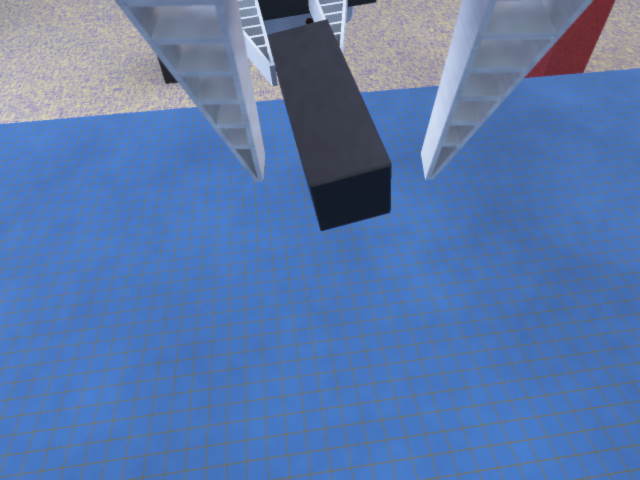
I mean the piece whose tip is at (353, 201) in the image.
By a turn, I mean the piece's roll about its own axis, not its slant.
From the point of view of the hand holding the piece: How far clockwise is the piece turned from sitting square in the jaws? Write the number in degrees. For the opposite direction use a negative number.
5
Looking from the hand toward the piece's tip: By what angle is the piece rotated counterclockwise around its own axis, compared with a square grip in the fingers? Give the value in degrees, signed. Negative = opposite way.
-5
